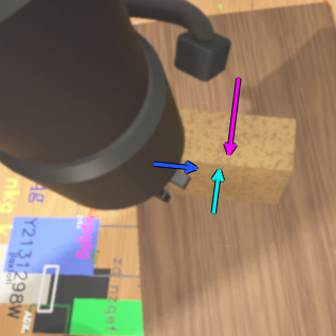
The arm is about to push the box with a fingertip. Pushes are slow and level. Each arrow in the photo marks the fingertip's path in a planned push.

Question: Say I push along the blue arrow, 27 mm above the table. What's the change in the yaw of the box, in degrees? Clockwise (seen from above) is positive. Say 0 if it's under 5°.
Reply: 0
